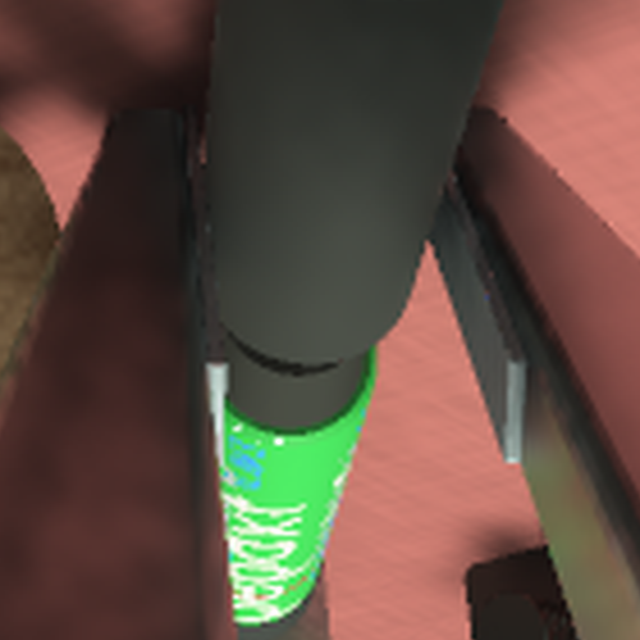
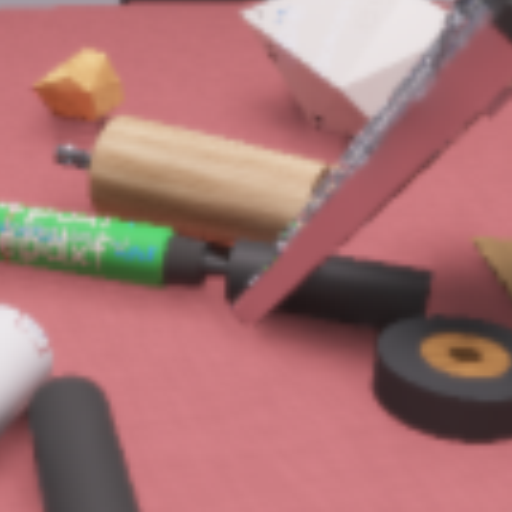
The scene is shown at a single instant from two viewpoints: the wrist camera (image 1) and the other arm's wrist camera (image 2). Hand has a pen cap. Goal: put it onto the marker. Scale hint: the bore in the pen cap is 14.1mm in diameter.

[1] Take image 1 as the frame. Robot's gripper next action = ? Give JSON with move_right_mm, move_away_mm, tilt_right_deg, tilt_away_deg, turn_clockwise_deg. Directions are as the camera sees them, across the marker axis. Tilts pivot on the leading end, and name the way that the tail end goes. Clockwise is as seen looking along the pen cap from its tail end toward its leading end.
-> {"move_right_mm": -0.1, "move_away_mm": -0.3, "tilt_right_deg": 0, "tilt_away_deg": 0, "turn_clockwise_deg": 0}
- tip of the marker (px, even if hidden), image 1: [300, 268]
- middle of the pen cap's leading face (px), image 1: [303, 258]
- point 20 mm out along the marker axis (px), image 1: [324, 140]
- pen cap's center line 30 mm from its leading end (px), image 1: [345, 50]
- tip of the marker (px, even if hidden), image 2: [228, 268]
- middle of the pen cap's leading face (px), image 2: [233, 270]
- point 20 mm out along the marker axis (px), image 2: [306, 281]
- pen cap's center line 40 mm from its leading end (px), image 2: [391, 297]
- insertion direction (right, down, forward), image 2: [-0.95, -0.16, 0.28]
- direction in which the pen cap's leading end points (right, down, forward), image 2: [-0.94, -0.16, 0.29]
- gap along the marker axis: 1 mm
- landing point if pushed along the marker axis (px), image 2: [228, 270]
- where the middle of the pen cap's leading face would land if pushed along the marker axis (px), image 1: [302, 265]
